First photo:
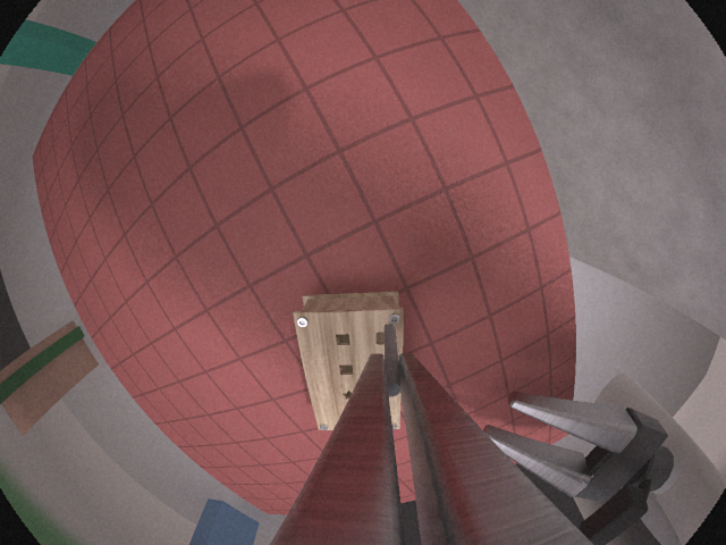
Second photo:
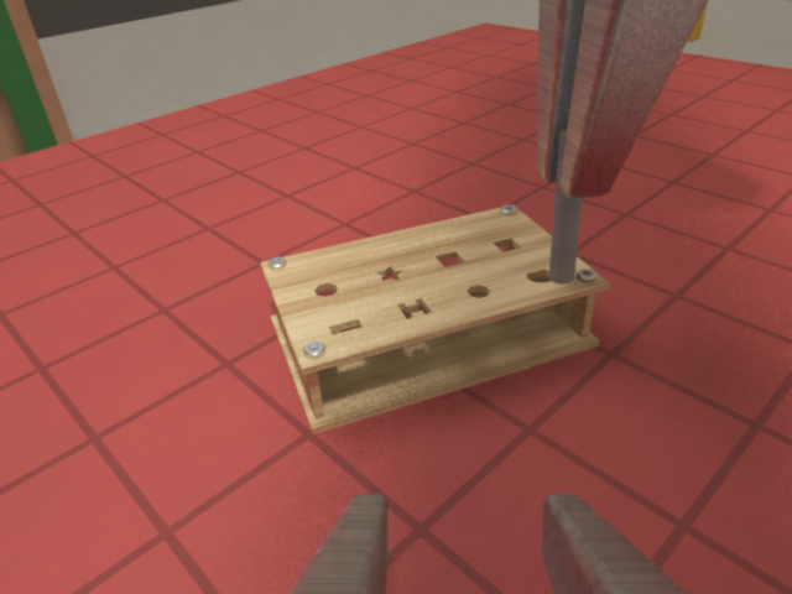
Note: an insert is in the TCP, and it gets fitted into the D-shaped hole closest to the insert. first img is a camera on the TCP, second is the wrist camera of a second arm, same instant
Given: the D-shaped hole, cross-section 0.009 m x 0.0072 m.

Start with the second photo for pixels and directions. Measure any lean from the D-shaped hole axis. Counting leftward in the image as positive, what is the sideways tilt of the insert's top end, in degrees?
2°
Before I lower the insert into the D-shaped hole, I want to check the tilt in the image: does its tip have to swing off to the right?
No
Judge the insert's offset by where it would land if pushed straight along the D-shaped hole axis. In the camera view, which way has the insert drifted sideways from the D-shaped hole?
To the right
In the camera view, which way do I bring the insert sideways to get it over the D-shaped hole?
To the left
